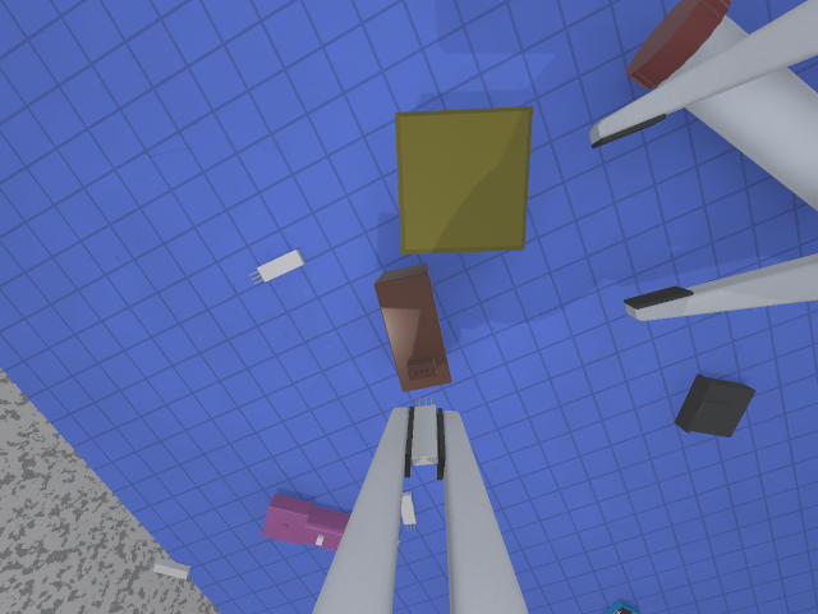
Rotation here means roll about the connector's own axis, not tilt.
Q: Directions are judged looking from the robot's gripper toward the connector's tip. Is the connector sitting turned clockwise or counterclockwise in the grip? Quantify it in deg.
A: 13 degrees counterclockwise
